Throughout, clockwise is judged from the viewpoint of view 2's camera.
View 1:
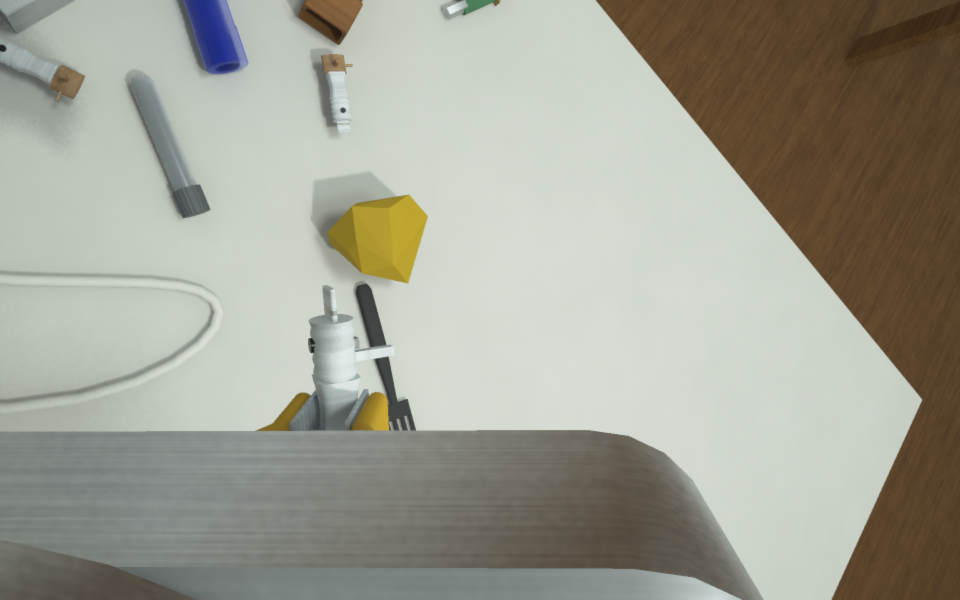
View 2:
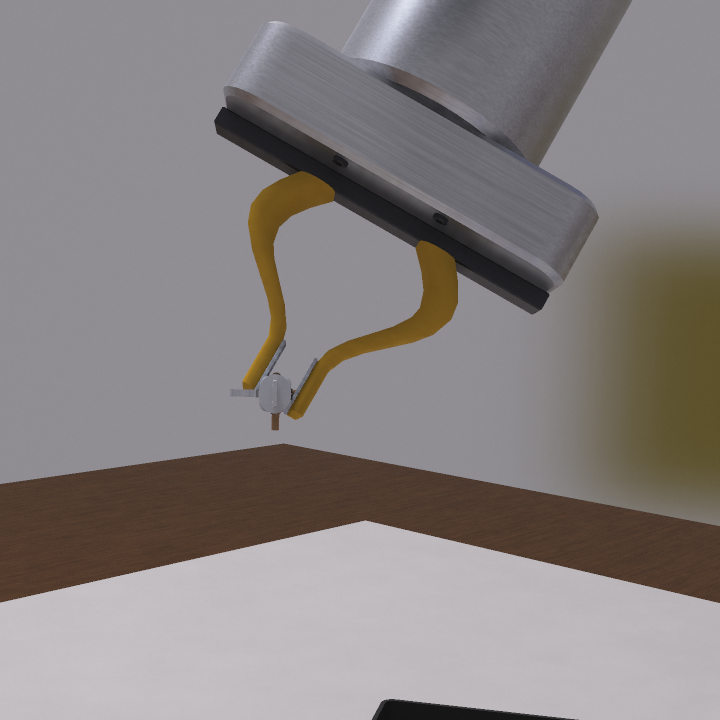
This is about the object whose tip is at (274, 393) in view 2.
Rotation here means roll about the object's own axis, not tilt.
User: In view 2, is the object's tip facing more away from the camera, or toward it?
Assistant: toward
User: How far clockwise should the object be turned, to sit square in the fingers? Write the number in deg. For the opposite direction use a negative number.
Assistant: 28
